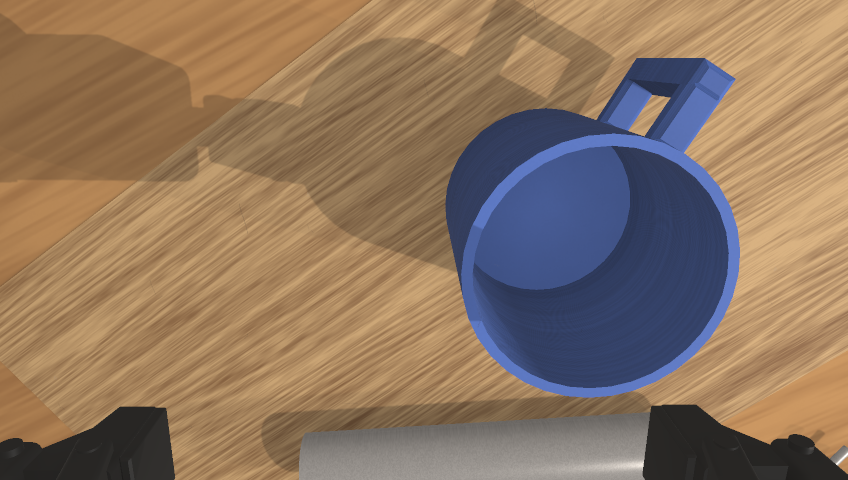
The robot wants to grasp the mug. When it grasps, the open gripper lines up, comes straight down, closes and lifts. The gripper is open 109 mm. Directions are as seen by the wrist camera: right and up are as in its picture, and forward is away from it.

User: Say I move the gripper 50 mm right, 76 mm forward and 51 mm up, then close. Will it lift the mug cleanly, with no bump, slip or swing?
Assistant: Yes

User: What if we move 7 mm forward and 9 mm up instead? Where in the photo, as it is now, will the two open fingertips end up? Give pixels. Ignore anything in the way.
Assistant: (183, 396) and (635, 394)

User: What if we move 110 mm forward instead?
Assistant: (282, 353) and (548, 352)

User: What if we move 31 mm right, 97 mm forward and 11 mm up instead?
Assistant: (356, 332) and (636, 332)
